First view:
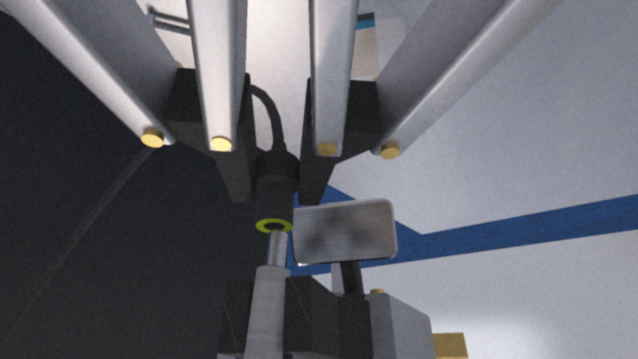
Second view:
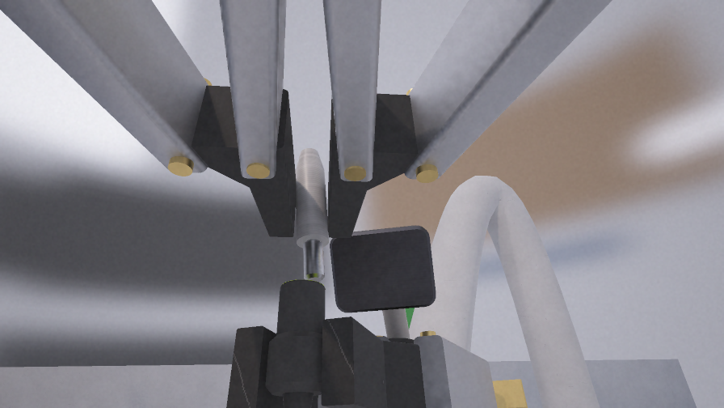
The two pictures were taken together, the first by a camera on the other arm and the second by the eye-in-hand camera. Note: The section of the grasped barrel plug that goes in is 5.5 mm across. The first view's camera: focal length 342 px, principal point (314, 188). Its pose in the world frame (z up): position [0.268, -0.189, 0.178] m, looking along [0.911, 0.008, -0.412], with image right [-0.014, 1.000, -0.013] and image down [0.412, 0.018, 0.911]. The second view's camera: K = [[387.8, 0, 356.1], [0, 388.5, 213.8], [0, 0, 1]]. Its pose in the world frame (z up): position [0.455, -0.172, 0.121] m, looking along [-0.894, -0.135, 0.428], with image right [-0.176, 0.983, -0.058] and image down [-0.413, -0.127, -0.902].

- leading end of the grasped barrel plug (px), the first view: (278, 231)
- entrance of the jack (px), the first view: (274, 226)
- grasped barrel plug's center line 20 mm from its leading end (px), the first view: (269, 306)
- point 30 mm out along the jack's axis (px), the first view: (267, 337)
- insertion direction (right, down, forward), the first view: [0.00, -0.86, 0.50]
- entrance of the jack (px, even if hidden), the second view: (302, 287)
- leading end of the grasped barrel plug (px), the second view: (314, 280)
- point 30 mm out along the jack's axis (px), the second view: (307, 188)
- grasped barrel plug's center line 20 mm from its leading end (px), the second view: (311, 214)
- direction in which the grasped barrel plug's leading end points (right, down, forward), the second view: [0.09, 0.86, -0.50]
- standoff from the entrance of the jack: 3.3 mm
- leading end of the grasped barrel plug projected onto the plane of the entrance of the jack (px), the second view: (314, 292)
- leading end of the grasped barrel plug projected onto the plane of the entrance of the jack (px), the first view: (279, 220)

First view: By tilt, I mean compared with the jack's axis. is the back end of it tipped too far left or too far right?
left

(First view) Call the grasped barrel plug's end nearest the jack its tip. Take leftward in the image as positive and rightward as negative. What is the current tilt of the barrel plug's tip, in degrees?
-3°

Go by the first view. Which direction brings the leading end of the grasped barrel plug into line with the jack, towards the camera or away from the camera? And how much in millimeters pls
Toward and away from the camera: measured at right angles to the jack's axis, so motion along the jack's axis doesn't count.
away, 4.1 mm

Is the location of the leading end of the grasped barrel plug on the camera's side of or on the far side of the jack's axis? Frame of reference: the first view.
camera's side

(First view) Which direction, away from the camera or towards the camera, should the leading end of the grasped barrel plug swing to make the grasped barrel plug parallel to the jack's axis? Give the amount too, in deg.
away, 2°

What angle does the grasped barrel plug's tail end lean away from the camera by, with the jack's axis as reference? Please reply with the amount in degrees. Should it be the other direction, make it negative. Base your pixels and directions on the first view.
2

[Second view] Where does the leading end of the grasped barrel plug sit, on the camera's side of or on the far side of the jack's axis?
far side

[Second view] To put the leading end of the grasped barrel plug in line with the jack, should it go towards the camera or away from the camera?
towards
